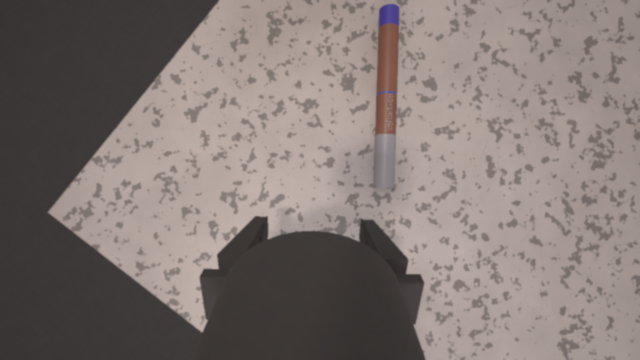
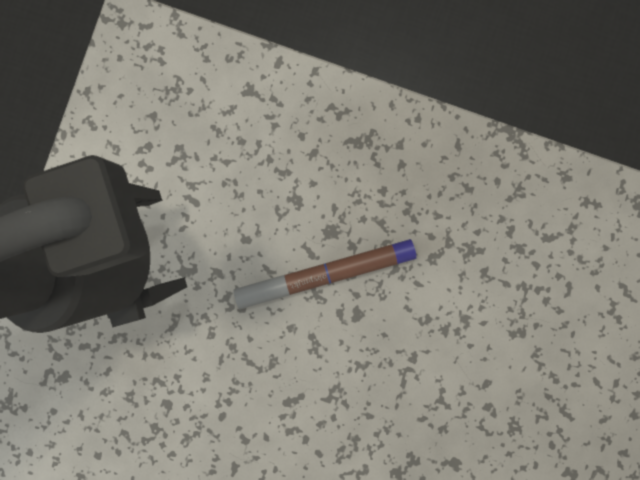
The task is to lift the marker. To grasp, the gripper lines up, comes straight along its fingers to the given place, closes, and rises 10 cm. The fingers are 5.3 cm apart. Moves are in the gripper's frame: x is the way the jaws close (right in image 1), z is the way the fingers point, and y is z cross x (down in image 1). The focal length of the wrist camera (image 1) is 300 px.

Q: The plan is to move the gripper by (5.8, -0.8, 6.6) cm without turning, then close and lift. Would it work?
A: Yes

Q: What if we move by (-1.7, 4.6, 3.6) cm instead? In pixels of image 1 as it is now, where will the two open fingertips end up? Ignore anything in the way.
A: (255, 252) and (326, 254)
